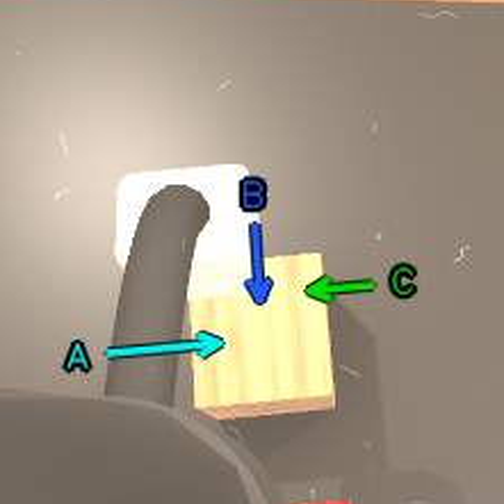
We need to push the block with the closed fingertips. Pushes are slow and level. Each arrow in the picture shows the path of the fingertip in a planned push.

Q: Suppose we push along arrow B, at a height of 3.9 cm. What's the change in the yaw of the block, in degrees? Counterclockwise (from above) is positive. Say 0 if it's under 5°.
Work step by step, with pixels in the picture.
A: The push goes from (254, 225) to (260, 300).
In the picture, it goes mostly down.
The center of mass is at (266, 340). Projected to the push's height, it's at (262, 334).
The push's line passes through the center of mass.
Pushing down, through the center of mass, slides it with almost no turn.
Answer: 0
